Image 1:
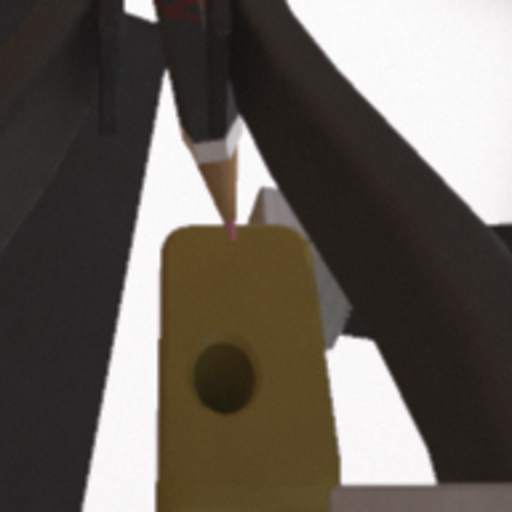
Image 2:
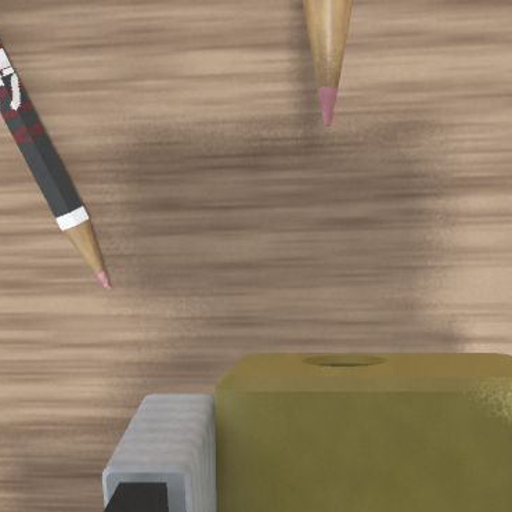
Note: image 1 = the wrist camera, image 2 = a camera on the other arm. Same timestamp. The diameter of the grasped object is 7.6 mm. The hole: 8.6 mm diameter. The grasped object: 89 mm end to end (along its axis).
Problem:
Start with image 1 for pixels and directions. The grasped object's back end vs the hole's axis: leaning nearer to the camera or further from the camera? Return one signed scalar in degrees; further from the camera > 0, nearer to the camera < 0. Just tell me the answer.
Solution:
-1
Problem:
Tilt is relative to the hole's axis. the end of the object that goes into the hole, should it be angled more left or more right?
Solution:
left
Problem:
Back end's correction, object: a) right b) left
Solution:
a
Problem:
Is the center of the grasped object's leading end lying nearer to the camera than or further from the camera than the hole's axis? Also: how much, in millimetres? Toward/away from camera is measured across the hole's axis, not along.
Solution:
1.8 mm nearer
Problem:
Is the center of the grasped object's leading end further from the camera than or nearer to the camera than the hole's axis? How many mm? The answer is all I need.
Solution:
1.8 mm nearer
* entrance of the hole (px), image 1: [224, 372]
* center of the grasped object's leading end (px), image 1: [232, 237]
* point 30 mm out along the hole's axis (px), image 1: [232, 207]
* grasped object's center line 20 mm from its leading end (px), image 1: [208, 116]
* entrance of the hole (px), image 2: [344, 360]
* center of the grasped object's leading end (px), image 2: [327, 125]
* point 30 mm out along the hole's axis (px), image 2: [343, 102]
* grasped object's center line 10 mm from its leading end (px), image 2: [327, 40]
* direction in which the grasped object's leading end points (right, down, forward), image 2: [0.00, 1.00, -0.08]
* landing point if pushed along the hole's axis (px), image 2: [329, 360]
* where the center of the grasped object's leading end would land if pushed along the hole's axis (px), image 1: [225, 388]
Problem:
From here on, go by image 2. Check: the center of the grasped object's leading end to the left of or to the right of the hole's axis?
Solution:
left
